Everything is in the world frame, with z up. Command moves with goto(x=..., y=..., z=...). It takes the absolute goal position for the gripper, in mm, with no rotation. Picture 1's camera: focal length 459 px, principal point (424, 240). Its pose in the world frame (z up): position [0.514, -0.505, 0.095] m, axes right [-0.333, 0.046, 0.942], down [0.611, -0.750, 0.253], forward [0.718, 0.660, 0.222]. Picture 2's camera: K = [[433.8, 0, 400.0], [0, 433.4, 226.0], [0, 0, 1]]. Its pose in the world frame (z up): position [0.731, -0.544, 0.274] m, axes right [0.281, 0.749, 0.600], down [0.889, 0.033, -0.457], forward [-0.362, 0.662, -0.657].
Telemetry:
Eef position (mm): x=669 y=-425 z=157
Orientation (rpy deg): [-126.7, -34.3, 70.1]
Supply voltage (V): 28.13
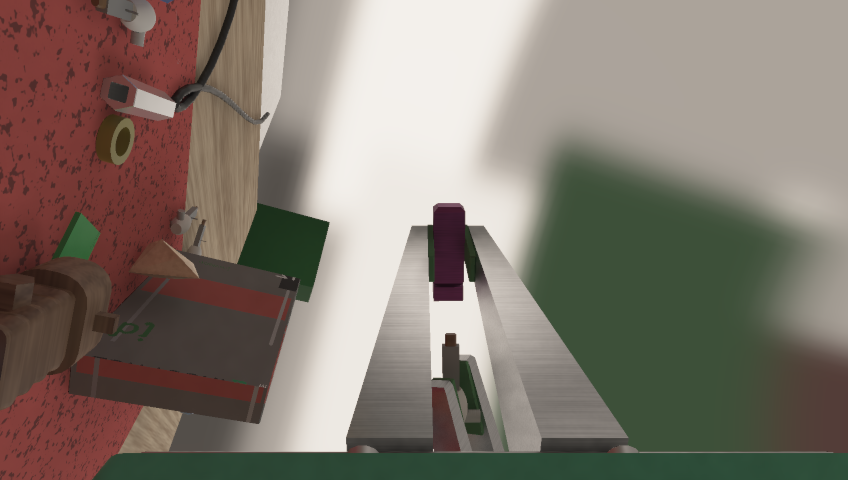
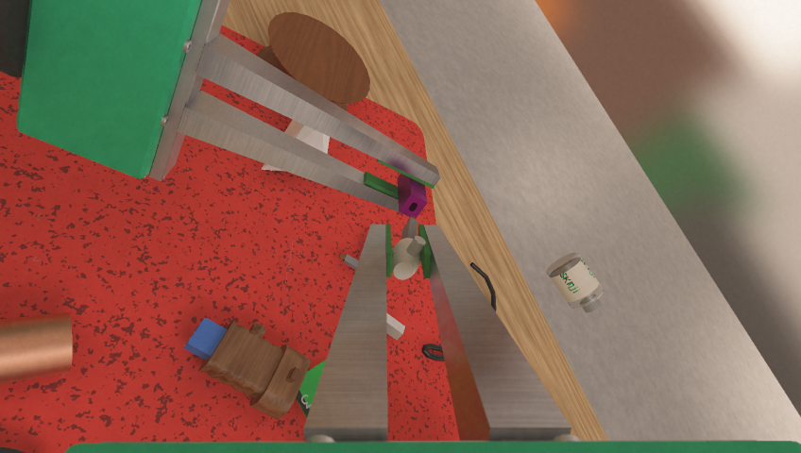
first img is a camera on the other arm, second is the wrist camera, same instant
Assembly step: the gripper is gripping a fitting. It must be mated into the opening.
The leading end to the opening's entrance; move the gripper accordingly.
goto(x=659, y=-415, z=152)
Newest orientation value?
[-126.7, -34.3, 70.1]
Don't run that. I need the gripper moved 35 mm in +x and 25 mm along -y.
goto(x=704, y=-450, z=157)
